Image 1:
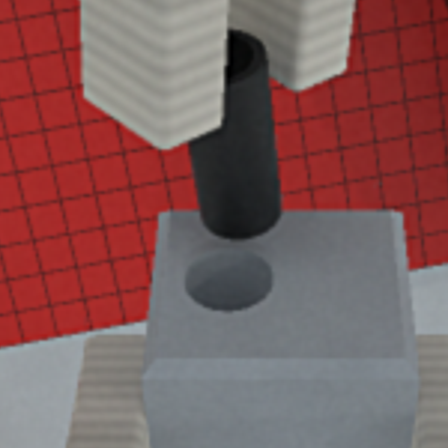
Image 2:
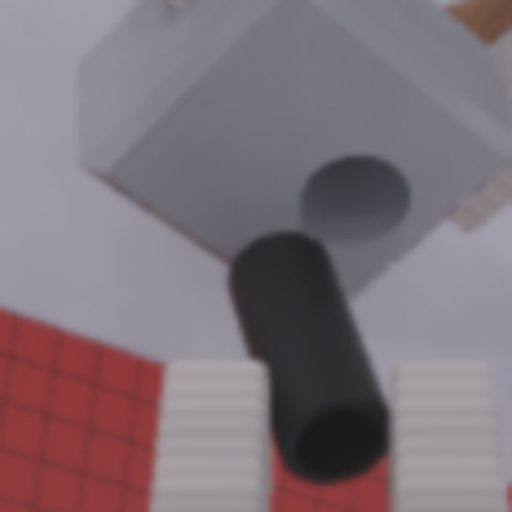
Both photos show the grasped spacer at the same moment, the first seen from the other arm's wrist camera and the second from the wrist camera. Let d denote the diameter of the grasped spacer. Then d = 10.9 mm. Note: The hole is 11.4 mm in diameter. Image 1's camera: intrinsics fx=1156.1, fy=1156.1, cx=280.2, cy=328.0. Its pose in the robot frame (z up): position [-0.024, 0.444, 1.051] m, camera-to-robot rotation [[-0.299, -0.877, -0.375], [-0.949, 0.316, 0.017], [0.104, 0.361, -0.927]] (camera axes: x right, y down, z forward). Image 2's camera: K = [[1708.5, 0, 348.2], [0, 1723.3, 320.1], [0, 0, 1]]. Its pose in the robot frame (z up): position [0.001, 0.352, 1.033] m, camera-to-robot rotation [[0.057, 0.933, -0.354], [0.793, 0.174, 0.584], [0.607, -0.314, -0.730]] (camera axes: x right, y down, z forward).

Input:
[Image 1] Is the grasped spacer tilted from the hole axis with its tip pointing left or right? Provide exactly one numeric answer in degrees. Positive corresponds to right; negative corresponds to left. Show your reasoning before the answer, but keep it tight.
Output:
Tip at (241,209)
20 mm back along its center line: (224,90)
If it were straight, that would be at (237,80)
The difference has a component of 13.0 px left
At about 8.53 px/mm, that's 13.0 / 8.53 = 1.5 mm
Its back end leans asin(1.5 / 20) = 4° that way, so its tip points right
Final answer: 4
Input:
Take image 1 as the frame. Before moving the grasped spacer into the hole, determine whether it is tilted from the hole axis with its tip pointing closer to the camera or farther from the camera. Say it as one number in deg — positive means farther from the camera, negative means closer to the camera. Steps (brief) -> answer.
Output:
Tip at (241,209)
20 mm back along its center line: (224,90)
If it were straight, that would be at (237,80)
The difference has a component of 8.9 px closer to the camera
At about 4.96 px/mm, that's 8.9 / 4.96 = 1.8 mm
Its back end leans asin(1.8 / 20) = 5° that way, so its tip points farther from the camera
Final answer: 5
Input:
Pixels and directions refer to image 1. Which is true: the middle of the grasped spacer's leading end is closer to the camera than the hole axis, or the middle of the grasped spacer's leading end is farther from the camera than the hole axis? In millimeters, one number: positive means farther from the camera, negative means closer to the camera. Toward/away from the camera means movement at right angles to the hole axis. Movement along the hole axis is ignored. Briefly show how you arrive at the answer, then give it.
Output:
Image 1: tip at (241,209), hole at (228,279)
Image 2: tip at (279,275), hole at (354,202)
Let g be the gap along the axis, d the offset away from image 1's camera, and s the offset to the right in image 1
s ≈ 1.9 mm
In image 1 it looks 9.0 mm out along the axis: 0.72 g + 0.7 d - 0.01 s = 9.0
In image 2 it looks -8.9 mm across the axis (right is positive): -0.78 d - 0.62 s = -8.9
Solving: g = 2.9 mm, d = 9.9 mm
Final answer: 9.9
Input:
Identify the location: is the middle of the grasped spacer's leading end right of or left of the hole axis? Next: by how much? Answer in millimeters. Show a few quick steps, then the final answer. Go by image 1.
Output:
Tip at (241,209), hole at (228,279)
Gap along the axis ≈ 3.0 mm
Pushed straight in, it lands at (241,226)
Its miss has a component of 15.0 px right
Scale that way ≈ 7.74 px/mm
Offset = 15.0 / 7.74 = 1.9 mm
Final answer: Right, 1.9 mm
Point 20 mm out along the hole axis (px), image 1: (223,153)
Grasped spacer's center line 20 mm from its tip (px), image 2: (325,407)
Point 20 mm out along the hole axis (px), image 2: (382,333)
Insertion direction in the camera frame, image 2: [-0.13, -0.64, 0.75]
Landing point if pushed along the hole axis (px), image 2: (276,257)
